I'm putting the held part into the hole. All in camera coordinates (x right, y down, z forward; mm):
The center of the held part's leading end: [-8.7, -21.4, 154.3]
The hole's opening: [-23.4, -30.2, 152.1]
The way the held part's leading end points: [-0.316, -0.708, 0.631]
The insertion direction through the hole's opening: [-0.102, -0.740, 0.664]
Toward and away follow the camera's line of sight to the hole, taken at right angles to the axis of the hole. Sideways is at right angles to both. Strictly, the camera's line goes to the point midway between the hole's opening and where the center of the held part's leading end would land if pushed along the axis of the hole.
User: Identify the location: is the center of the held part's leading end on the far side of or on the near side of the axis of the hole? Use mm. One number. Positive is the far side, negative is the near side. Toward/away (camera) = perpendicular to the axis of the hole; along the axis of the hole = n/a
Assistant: 7.0
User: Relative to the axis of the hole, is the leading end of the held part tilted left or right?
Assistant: Left
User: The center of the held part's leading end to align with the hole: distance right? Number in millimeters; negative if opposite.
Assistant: -14.4
